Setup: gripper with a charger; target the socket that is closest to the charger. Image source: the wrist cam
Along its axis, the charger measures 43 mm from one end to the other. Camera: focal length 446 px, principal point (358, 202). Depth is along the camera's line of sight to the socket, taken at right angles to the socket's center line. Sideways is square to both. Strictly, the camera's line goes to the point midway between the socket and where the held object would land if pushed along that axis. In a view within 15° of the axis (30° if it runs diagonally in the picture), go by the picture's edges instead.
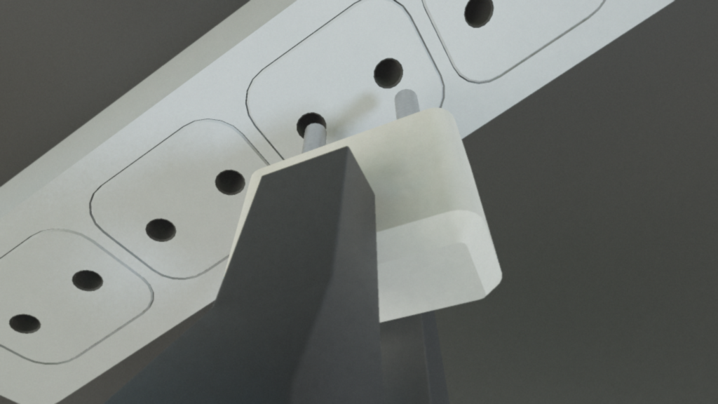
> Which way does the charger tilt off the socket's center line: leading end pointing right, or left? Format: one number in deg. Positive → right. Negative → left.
16

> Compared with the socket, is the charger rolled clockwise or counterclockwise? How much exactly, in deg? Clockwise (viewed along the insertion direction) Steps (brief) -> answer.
Across its leading end, its midline runs from (306, 134) to (416, 94)
Matched to the socket, that would run from (310, 140) to (413, 87)
So it's rolled about 7° clockwise
Answer: Clockwise, 7 deg

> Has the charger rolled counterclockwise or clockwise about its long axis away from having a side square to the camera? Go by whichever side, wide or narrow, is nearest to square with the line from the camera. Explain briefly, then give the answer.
Across its leading end, its midline runs from (306, 134) to (416, 94)
Square to the camera, that would run from (300, 115) to (418, 115)
So it's rolled about 23° counterclockwise
Answer: Counterclockwise

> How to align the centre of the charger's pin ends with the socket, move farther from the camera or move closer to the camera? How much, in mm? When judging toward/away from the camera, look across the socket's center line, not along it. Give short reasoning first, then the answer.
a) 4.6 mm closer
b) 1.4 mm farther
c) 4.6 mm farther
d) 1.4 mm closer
Leading end at (359, 115), socket at (349, 100)
Gap along the axis ≈ 5.8 mm
Pushed straight in, it lands at (353, 105)
Its miss has a component of 6.4 px farther from the camera
Scale that way ≈ 4.62 px/mm
Offset = 6.4 / 4.62 = 1.4 mm
Answer: d

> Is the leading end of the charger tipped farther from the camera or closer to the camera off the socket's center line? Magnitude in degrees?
Closer, 5 deg

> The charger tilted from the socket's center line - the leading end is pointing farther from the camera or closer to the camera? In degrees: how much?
Closer, 5 deg

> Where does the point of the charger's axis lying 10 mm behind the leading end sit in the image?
(359, 145)

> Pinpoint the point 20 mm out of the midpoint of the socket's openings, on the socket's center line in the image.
(372, 138)

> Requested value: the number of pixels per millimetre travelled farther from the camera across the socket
4.7

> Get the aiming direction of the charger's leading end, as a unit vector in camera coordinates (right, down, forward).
[0.00, -0.68, 0.73]

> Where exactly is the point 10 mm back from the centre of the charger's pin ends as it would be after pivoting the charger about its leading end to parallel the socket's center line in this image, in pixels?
(371, 134)

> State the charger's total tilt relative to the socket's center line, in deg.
17 deg
